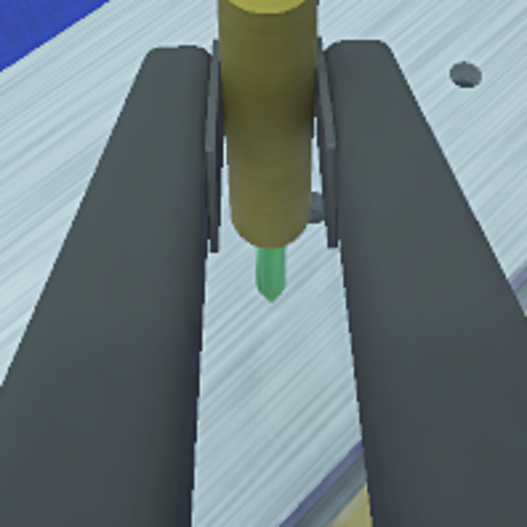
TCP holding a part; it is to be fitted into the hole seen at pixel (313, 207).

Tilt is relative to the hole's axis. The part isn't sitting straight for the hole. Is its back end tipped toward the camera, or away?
Toward
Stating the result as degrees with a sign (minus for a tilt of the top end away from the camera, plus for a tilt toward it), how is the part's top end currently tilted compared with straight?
+7°
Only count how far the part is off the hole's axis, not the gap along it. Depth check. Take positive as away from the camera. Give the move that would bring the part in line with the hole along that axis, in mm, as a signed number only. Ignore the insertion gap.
+16.0
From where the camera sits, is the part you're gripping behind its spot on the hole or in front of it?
In front
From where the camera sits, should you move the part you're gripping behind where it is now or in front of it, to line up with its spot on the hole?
Behind
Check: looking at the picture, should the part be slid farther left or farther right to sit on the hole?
Farther right
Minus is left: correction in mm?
5.6 mm
